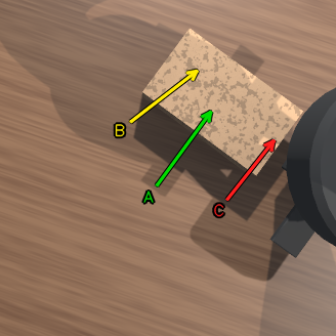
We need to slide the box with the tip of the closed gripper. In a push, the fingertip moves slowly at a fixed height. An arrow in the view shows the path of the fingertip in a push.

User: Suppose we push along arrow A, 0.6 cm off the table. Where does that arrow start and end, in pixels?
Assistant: From [157, 185] to [210, 112]

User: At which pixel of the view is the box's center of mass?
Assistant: [219, 103]

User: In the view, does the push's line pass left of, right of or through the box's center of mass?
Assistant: Through it

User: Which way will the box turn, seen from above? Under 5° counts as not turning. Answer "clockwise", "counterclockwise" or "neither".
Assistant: neither
